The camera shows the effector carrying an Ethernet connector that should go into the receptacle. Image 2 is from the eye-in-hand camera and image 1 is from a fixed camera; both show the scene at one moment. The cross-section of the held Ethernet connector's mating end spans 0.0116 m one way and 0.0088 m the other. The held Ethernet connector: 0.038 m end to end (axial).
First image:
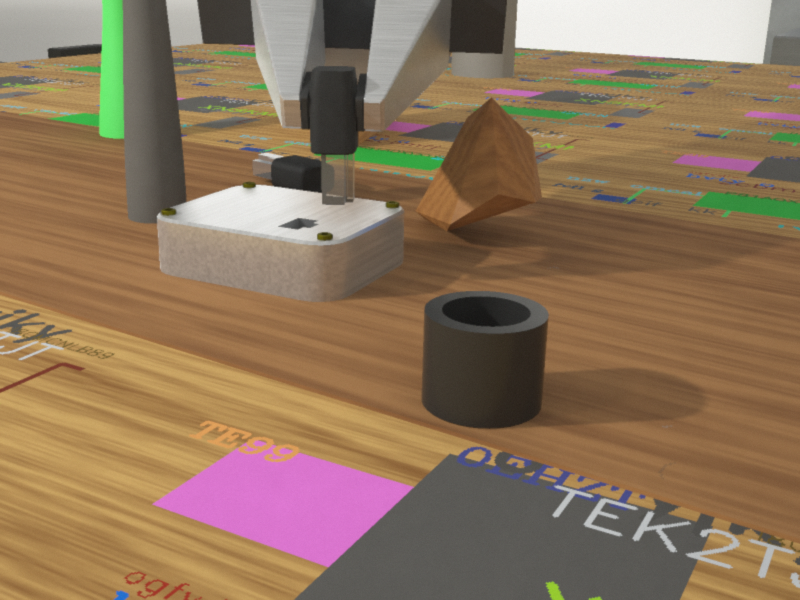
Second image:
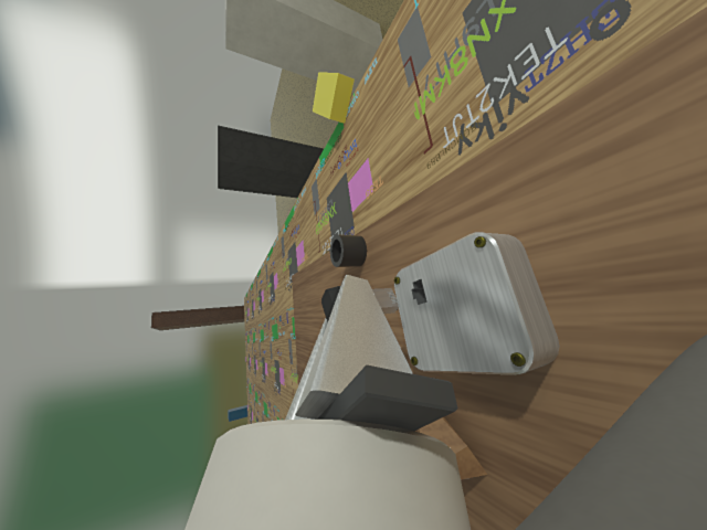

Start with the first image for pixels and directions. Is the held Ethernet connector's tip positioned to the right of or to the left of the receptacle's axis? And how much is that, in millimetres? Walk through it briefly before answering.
Tip at (335, 200), receptacle at (298, 223)
Gap along the axis ≈ 8.4 mm
Pushed straight in, it lands at (335, 228)
Its miss has a component of 37.2 px right
Scale that way ≈ 3.34 px/mm
Offset = 37.2 / 3.34 = 11.1 mm
Final answer: 11.1 mm right
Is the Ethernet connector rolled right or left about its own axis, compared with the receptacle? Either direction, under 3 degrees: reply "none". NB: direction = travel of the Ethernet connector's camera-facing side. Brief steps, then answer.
Across its tip, its midline runs from (320, 200) to (350, 200)
Matched to the receptacle, that would run from (322, 198) to (348, 202)
So it's rolled about 23° right
Final answer: right
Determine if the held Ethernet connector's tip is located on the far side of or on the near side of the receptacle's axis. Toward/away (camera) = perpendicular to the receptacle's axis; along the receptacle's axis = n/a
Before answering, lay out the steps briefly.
The first image: tip at (335, 200), receptacle at (298, 223)
The second image: tip at (393, 300), receptacle at (419, 291)
Let g be the gap along the axis, d the offset away from the first image's camera, and s the offset to the right in the first image
s ≈ 11.1 mm
In the first image it looks 6.7 mm out along the axis: 0.97 g + 0.26 d - 0.01 s = 6.7
In the second image it looks 3.4 mm across the axis (down is positive): 0.75 d + 0.66 s = 3.4
Solving: g = 8.4 mm, d = -5.2 mm
Final answer: near side
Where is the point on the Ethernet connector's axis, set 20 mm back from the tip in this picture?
(334, 132)
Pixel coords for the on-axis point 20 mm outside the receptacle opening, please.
(297, 158)
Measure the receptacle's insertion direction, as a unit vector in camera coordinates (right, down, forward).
[-0.02, 0.94, 0.33]
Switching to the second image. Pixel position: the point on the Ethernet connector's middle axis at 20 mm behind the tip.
(361, 303)
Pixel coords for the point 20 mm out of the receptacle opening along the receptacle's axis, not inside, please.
(387, 294)
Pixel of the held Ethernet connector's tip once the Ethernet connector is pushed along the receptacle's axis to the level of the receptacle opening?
(405, 299)
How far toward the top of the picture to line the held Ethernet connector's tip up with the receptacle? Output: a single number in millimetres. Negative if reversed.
3.2
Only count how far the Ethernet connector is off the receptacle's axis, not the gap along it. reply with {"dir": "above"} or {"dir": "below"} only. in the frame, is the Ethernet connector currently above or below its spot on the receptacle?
{"dir": "below"}
